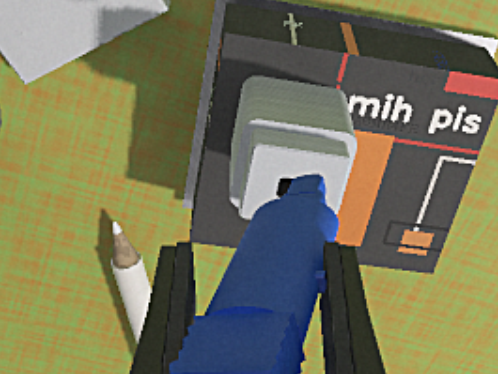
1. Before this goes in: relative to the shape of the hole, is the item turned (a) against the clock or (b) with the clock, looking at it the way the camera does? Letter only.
a

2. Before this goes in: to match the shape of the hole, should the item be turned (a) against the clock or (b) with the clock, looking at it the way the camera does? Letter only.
b

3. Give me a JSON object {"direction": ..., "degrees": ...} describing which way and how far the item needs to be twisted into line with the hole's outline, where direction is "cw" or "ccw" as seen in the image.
{"direction": "cw", "degrees": 24}

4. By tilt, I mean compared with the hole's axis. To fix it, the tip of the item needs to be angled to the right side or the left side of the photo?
It needs to be angled to the left side.

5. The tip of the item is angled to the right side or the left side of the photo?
It is angled to the right side.

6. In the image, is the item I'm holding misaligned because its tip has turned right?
Yes

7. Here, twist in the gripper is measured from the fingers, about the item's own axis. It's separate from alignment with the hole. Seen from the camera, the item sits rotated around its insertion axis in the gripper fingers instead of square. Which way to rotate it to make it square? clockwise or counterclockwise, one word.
clockwise

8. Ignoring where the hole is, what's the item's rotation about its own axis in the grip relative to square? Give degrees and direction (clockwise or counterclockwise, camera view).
14° counterclockwise

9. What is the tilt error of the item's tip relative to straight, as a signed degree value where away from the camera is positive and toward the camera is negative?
+6°

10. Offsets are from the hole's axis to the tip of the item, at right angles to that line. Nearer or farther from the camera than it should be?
nearer

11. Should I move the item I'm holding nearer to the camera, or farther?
I should move it farther.

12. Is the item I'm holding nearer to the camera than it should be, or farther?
It's nearer than it should be.

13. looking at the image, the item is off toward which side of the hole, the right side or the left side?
the right side

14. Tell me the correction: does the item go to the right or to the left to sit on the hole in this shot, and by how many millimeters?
To the left, 4 millimeters
